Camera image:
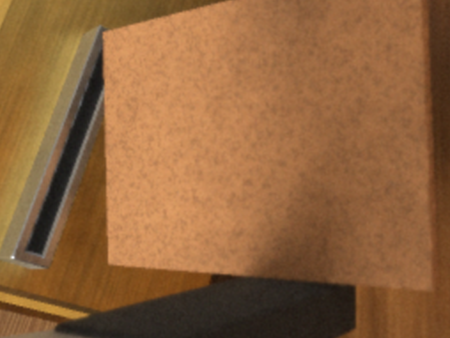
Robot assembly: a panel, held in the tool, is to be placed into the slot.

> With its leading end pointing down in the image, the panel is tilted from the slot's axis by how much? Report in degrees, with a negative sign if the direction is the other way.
-6
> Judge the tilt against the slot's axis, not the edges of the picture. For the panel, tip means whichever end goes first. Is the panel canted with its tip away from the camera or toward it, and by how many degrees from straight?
Tip toward the camera, 7°
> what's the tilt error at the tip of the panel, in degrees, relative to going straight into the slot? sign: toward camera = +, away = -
+7°
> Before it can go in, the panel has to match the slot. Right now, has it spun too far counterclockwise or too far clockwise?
counterclockwise
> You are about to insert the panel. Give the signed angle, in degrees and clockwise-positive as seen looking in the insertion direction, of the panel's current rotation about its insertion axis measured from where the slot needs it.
-22°
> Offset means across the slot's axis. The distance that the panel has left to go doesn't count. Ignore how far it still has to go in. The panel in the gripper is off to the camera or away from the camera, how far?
Away from the camera, 2 mm.
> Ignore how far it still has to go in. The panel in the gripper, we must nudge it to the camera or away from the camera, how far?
To the camera, 2 mm.
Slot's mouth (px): (76,141)
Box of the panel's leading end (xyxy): [102, 33, 115, 262]
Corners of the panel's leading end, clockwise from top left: (102,33), (110,34), (115,261), (107,262)
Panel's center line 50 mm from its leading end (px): (244,136)
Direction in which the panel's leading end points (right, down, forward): [-0.78, 0.06, 0.62]
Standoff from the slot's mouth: 0.013 m
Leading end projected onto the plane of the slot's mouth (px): (87,153)
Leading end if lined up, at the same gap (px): (97,134)
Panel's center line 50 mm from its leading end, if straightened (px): (213,118)
